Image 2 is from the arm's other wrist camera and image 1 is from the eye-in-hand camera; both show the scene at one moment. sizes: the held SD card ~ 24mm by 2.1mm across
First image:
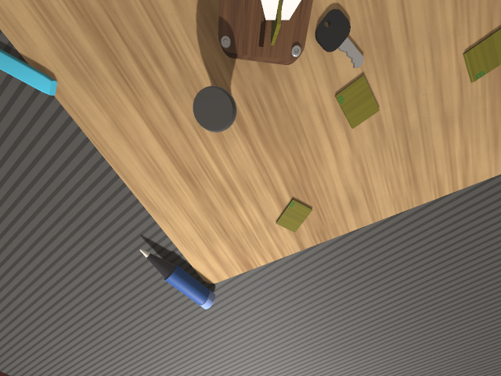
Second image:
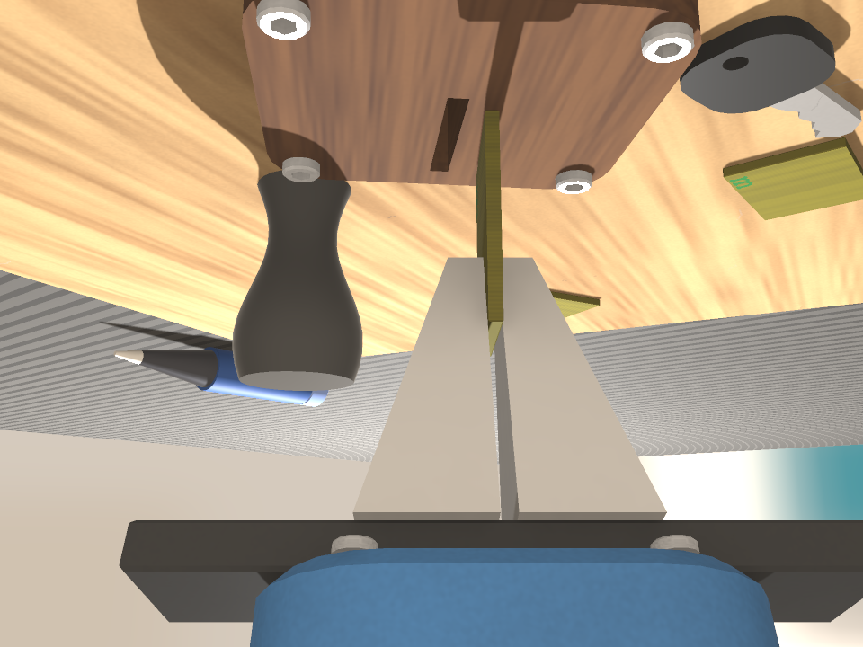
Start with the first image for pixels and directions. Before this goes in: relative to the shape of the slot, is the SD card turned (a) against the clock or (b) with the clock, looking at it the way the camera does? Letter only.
a
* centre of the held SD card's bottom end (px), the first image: (273, 23)
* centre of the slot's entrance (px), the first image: (263, 23)
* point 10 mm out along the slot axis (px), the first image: (264, 16)
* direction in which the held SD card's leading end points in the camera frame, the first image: [0.00, -0.38, 0.93]
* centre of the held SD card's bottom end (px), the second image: (486, 146)
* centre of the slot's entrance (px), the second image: (447, 138)
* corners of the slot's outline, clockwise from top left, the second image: (447, 97), (469, 99), (447, 171), (429, 170)
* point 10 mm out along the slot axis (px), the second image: (448, 196)
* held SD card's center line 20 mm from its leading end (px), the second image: (488, 265)
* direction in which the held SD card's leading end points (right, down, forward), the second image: [0.00, -0.97, 0.24]
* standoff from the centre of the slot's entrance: 1.4 mm
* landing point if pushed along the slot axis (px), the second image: (486, 138)
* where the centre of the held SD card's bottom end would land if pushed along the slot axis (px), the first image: (272, 24)

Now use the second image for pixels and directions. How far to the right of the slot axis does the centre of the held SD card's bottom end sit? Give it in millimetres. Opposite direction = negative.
6.2

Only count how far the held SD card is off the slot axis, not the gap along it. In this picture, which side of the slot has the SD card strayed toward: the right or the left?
It has strayed toward the right.
